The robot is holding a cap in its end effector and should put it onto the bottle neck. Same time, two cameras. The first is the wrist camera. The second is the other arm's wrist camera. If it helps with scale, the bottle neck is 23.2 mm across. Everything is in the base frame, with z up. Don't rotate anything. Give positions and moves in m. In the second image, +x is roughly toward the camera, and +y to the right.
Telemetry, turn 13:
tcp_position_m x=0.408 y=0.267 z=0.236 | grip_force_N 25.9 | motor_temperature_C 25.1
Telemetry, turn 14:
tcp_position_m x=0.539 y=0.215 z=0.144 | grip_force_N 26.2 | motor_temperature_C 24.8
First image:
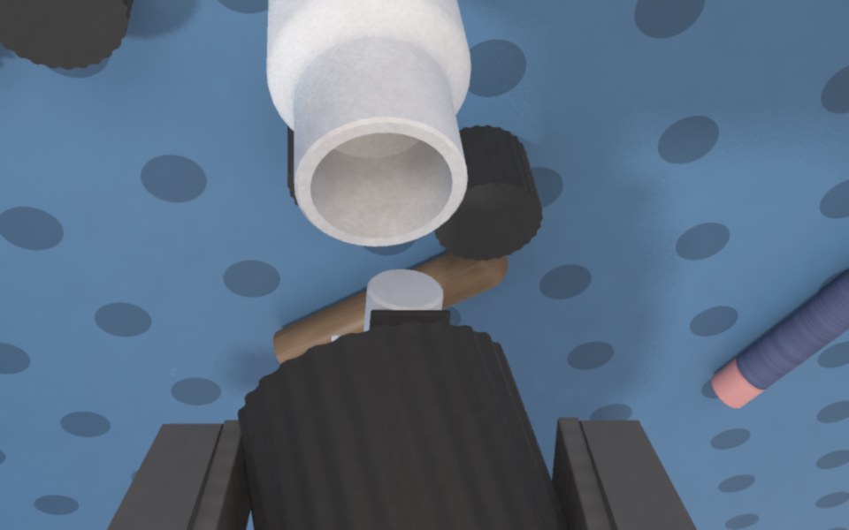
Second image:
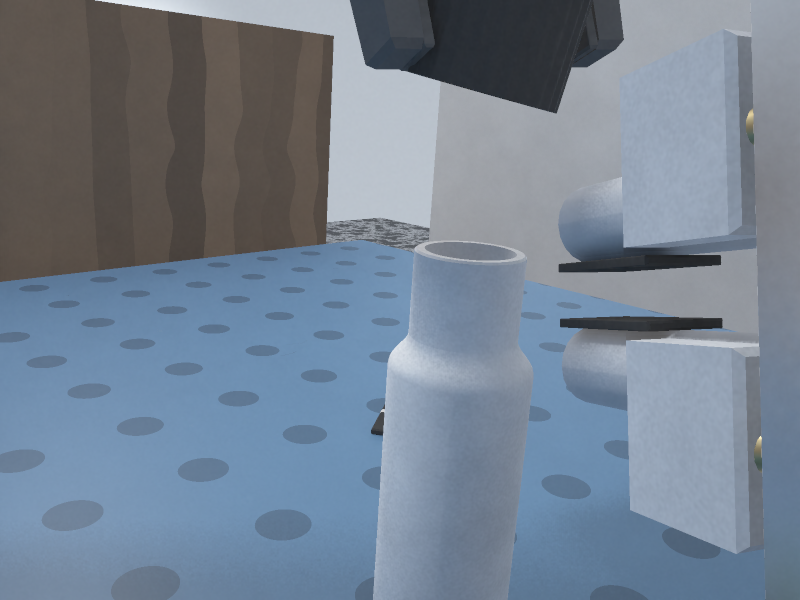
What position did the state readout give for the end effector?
x=0.539 y=0.215 z=0.144
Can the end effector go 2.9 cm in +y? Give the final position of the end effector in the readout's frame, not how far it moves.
x=0.539 y=0.244 z=0.144
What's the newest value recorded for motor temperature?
24.8 C
